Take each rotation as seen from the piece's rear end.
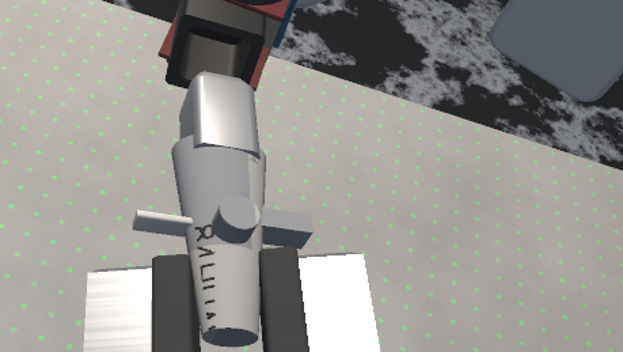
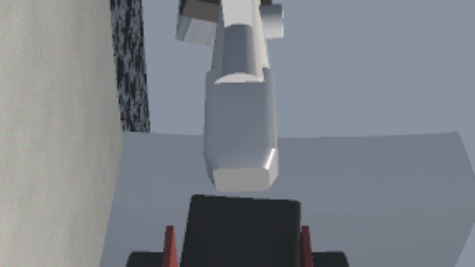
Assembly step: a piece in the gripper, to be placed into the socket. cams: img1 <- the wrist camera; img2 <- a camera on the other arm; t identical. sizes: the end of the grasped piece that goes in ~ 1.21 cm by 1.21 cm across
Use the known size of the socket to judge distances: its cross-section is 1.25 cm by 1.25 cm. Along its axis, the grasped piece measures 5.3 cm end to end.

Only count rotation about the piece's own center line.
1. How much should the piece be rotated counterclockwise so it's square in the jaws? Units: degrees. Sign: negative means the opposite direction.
20
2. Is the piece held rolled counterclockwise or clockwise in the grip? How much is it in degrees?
clockwise, 20°
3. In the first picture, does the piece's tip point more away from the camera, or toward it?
away
